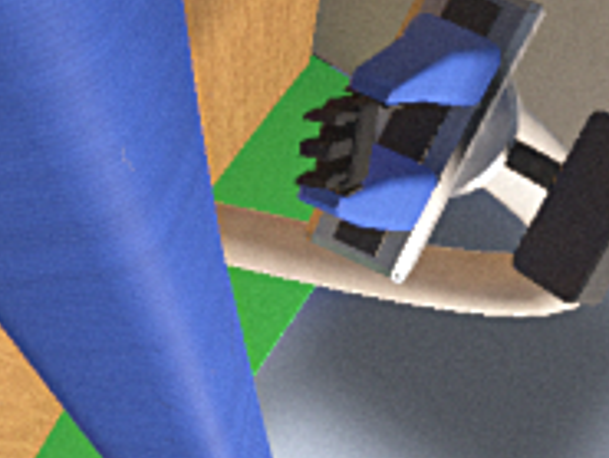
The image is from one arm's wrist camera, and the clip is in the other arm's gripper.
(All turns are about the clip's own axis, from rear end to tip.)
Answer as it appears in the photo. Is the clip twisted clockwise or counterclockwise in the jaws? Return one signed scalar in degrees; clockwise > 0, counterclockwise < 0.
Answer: -16
